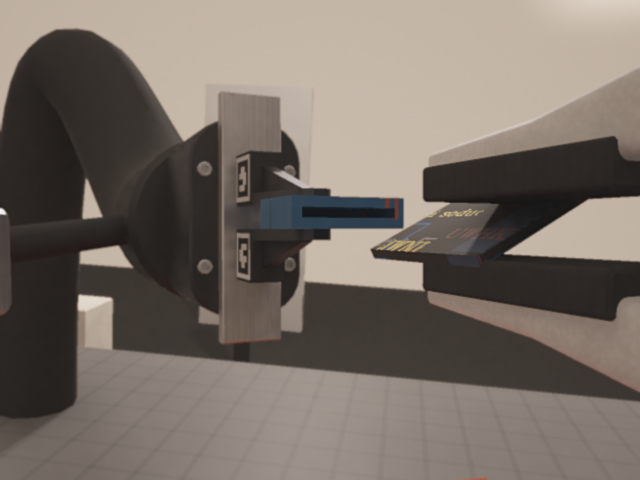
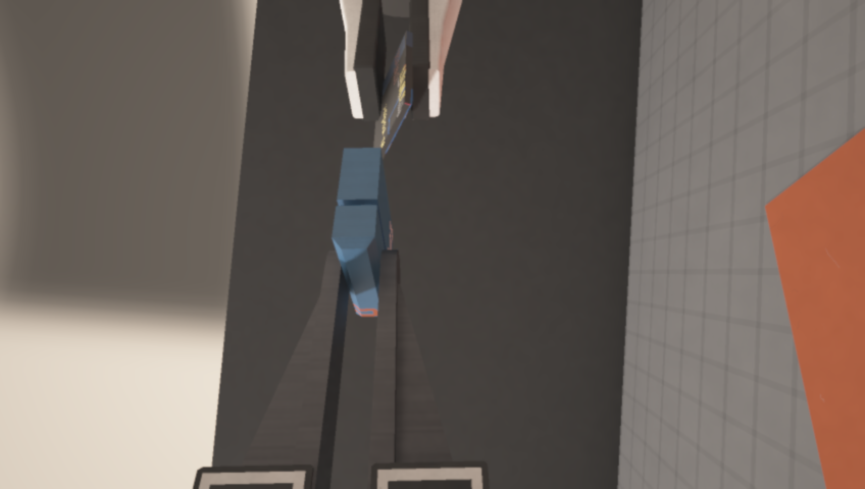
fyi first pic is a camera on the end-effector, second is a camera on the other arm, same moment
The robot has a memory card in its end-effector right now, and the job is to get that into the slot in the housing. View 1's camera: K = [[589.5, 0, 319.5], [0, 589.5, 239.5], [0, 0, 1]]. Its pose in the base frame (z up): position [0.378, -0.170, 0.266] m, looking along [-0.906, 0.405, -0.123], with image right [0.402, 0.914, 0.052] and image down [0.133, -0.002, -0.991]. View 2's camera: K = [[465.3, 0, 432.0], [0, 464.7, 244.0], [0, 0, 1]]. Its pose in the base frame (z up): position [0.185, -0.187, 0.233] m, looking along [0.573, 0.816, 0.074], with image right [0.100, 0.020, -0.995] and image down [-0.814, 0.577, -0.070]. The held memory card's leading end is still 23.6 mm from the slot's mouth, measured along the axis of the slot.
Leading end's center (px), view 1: (418, 226)
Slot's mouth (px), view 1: (350, 212)
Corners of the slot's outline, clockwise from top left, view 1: (301, 206), (394, 208), (394, 218), (301, 217)
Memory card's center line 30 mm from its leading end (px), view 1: (527, 225)
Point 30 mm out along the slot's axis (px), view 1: (421, 208)
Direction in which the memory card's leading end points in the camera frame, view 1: [-0.41, -0.02, 0.91]
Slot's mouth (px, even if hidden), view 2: (371, 195)
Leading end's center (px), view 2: (390, 137)
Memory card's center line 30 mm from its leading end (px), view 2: (394, 69)
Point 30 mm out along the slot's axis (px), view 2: (377, 110)
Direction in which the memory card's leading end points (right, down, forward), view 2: [0.02, 0.82, -0.58]
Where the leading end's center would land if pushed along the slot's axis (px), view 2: (387, 205)
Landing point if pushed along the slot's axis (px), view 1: (363, 227)

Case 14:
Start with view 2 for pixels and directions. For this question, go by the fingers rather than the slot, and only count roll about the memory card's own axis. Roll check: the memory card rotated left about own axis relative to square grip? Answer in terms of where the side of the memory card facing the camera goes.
No

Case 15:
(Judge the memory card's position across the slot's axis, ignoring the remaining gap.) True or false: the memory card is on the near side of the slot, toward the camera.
False

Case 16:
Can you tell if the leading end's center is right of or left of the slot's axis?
Right

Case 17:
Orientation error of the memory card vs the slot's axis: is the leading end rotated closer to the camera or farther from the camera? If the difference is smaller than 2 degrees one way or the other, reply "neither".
neither

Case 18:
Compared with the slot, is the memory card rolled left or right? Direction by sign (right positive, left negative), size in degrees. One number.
26

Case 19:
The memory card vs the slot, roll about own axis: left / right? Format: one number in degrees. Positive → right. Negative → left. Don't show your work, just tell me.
26

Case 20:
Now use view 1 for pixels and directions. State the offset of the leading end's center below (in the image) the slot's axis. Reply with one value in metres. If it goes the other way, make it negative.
0.003

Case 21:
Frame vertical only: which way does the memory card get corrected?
Toward the top
